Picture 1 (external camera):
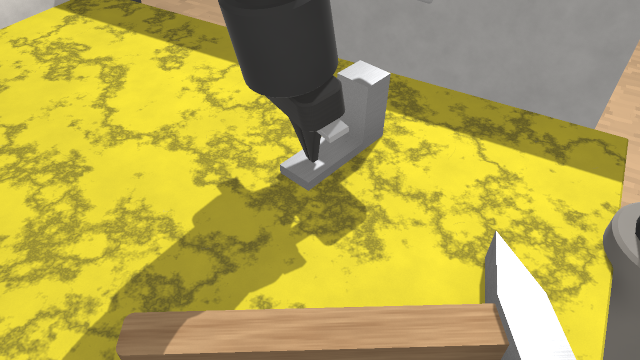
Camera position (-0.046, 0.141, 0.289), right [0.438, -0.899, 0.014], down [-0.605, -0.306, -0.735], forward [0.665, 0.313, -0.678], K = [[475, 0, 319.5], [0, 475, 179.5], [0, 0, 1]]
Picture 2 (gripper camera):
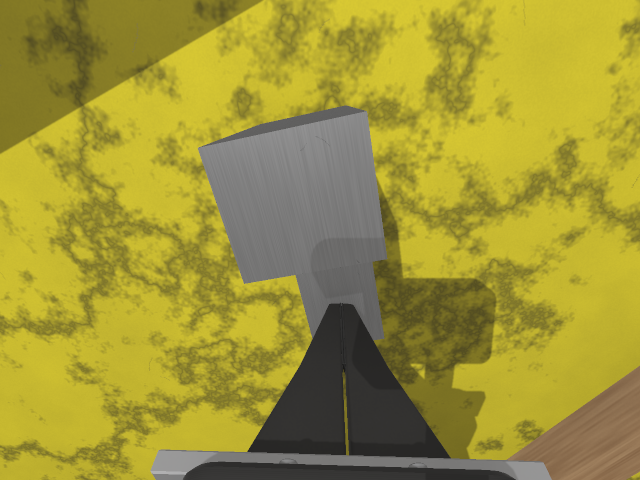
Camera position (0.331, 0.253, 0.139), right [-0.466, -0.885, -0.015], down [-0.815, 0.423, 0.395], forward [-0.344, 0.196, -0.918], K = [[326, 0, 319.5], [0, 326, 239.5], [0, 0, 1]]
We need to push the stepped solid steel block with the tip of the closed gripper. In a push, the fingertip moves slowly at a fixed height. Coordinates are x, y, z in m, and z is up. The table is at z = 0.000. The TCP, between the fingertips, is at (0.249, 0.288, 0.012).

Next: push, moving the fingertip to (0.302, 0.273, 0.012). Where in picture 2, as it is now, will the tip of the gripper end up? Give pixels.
(314, 192)

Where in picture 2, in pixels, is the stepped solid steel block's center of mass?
(316, 205)

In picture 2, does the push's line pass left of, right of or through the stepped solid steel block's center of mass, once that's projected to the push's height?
Through it

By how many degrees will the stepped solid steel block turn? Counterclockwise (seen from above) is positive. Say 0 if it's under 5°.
0
